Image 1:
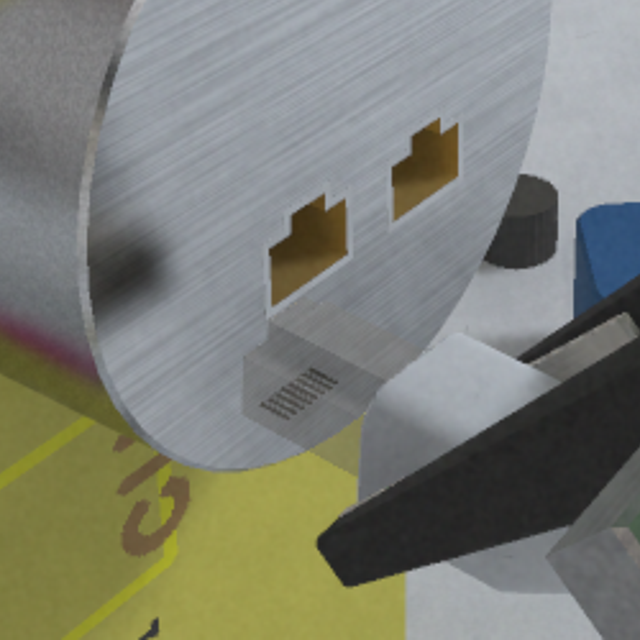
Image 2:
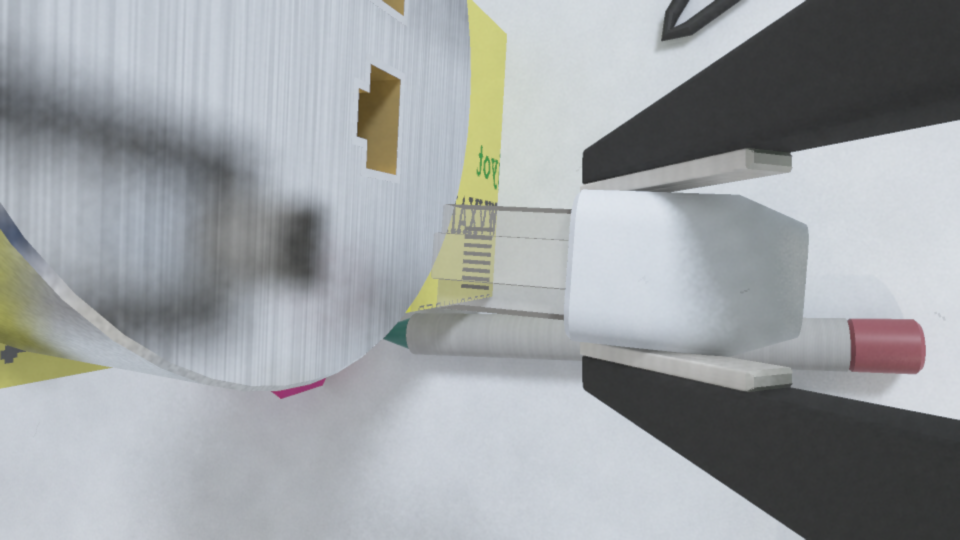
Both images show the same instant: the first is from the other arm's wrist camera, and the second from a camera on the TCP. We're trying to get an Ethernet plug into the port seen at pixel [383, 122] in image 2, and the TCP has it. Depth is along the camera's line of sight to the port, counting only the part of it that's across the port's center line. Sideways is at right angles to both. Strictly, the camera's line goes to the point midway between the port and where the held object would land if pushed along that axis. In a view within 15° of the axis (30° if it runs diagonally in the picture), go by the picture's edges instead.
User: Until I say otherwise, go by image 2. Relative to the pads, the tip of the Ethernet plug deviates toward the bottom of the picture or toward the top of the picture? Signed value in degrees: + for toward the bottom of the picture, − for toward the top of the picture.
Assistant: -4
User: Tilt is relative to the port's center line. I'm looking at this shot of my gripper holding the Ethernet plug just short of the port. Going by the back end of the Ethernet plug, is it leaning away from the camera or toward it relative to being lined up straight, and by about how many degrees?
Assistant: Away from the camera, 4°
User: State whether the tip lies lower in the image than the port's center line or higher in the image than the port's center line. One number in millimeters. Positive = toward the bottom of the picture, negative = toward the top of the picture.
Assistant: 16
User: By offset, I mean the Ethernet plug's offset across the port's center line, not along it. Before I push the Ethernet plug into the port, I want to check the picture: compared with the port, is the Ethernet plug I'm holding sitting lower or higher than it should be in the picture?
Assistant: lower
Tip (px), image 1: (282, 355)
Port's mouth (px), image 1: (309, 251)
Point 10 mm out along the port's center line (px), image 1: (386, 282)
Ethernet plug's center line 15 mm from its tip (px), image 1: (409, 421)
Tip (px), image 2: (449, 256)
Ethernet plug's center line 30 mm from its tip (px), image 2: (725, 275)
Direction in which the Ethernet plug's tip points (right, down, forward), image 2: [-0.95, -0.07, 0.31]
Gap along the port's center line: 10 mm
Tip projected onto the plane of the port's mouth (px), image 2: (375, 251)
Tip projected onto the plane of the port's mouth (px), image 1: (203, 320)
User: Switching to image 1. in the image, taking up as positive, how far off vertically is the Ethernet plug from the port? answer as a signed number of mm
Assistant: -10 mm
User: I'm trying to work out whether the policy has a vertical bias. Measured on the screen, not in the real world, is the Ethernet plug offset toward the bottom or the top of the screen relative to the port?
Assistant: Bottom
